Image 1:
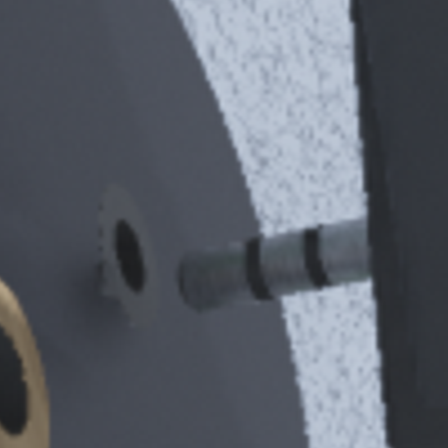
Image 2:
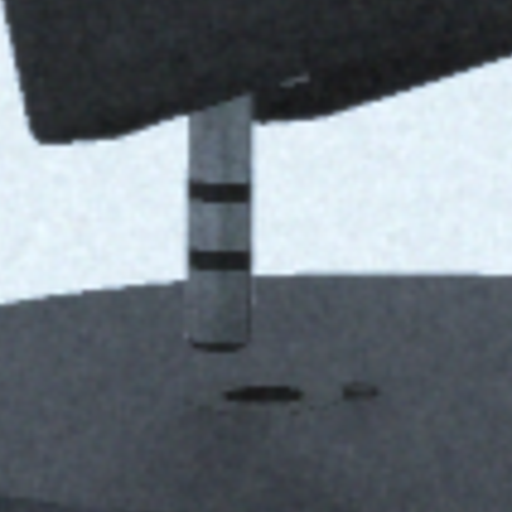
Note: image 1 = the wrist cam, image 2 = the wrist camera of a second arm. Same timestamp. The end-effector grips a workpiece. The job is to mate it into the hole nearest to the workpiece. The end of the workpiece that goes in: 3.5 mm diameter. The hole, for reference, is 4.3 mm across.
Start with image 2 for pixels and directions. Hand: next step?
Swing the workpiece's tail end 3° left, pivoting on its tip. Shift the workpiece 2.3 mm right and 2.7 mm toward the camera. Then slide it straight in.
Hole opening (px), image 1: (128, 256)
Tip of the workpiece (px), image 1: (185, 283)
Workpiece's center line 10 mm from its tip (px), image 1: (353, 251)
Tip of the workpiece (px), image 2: (218, 348)
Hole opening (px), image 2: (263, 396)
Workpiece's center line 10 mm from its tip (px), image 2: (220, 153)
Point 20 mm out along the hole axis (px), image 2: (251, 2)
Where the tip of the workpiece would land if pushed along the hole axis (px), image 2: (219, 385)
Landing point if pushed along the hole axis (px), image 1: (154, 290)
